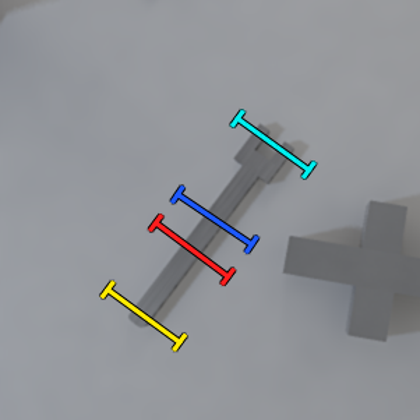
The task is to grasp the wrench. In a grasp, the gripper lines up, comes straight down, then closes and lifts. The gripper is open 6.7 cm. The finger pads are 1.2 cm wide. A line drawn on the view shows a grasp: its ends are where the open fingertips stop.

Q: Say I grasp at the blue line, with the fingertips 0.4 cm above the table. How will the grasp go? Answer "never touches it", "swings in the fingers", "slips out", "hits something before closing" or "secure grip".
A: secure grip
